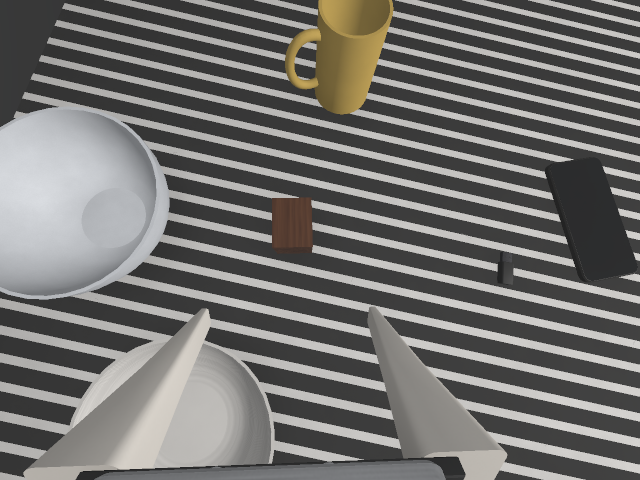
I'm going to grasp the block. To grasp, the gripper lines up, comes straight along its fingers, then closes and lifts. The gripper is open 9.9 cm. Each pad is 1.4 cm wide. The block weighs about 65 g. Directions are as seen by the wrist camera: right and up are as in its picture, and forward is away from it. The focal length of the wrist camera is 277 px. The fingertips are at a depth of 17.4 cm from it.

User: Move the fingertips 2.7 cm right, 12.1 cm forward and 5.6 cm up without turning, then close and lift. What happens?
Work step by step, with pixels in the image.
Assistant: Open fingertips: (281, 231) and (374, 232)
Their height above the table: 3.6 cm
Way in: a finger hits the block at (278, 247).
Answer: A finger hits the block on the way in.
